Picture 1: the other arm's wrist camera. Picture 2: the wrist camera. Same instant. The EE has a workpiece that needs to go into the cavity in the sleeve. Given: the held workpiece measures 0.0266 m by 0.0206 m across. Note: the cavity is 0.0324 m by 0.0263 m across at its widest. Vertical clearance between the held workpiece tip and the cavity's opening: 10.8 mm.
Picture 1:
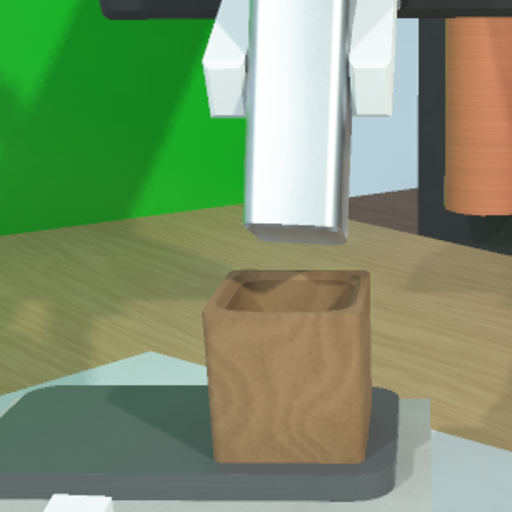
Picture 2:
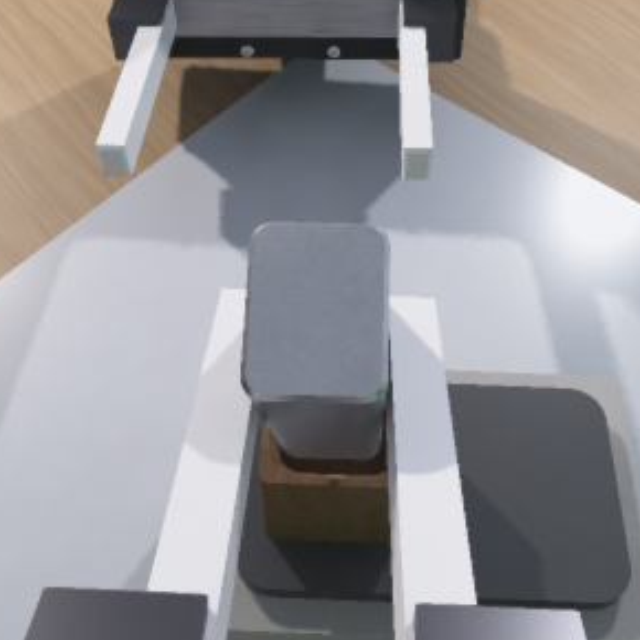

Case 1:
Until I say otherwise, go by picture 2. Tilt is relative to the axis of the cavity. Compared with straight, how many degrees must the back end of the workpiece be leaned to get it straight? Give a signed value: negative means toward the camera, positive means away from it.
+18°
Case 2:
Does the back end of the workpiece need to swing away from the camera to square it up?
Yes
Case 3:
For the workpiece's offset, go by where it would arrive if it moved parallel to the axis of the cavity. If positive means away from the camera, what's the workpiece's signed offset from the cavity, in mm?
-3.9 mm
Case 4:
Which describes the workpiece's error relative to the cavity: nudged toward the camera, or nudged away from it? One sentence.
It's nudged toward the camera.
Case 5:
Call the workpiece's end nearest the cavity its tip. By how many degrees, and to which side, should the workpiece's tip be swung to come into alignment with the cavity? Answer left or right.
2 degrees, left
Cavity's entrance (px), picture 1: (291,290)
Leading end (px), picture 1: (296,236)
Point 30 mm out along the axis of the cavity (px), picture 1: (284,146)
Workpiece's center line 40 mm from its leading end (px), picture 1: (303,45)
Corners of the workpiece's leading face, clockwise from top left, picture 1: (244,226), (336,231), (344,245), (261,241)
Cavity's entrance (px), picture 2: (338,404)
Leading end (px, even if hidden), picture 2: (332,395)
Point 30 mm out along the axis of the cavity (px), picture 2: (342,330)
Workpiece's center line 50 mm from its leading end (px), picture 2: (321,335)
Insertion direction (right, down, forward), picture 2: [-0.03, 0.59, 0.81]
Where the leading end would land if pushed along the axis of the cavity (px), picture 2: (331,419)
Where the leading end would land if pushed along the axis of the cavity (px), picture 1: (299,285)
